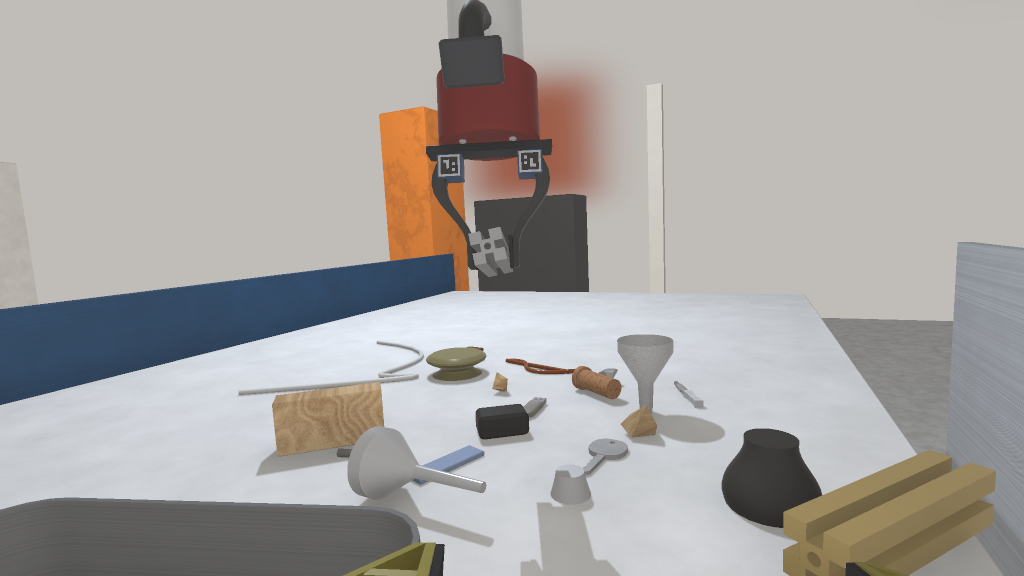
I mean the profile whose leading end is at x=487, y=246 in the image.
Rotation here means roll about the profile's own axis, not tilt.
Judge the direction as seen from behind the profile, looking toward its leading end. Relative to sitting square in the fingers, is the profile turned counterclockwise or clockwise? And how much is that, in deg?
Clockwise, 10°
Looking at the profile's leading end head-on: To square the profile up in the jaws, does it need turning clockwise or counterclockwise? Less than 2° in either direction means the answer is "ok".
Clockwise
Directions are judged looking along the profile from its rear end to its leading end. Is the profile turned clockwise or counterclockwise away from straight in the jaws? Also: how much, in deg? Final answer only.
Clockwise, 10°
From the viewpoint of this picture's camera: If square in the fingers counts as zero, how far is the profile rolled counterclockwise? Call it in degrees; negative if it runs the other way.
10
